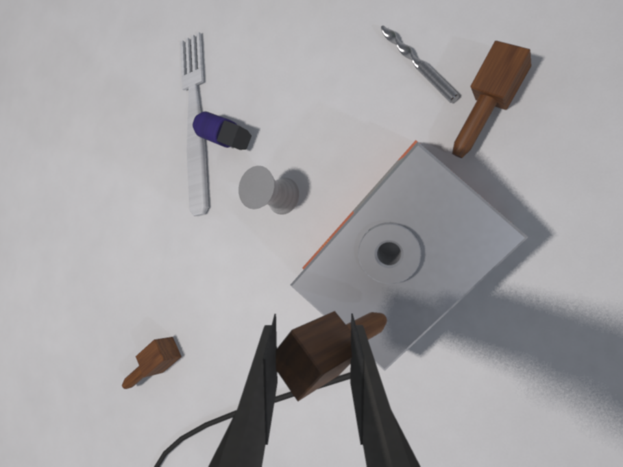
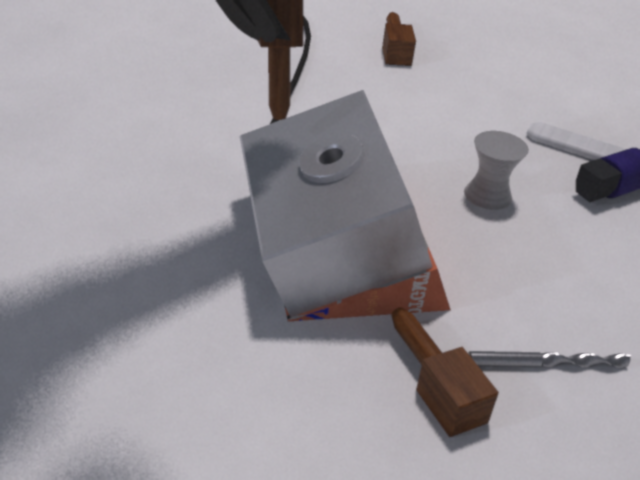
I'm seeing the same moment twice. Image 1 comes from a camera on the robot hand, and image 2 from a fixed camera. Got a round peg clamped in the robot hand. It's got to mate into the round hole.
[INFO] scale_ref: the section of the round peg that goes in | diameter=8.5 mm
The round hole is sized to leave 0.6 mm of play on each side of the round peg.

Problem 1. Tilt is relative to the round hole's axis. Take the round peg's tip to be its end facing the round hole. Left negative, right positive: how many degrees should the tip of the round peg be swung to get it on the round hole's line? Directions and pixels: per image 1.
-27°

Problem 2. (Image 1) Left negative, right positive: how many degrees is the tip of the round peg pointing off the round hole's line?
27°

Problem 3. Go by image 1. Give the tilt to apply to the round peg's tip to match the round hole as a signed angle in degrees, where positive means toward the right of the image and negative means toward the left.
-27°

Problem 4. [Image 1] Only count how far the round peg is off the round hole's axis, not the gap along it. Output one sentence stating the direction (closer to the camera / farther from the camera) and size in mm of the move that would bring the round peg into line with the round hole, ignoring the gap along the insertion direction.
Move it 23.7 mm closer to the camera.

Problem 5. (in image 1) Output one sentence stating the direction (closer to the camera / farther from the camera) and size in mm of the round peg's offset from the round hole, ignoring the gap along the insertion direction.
The round peg is 23.7 mm farther from the camera.

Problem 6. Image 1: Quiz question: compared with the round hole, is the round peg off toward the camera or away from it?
Away from it
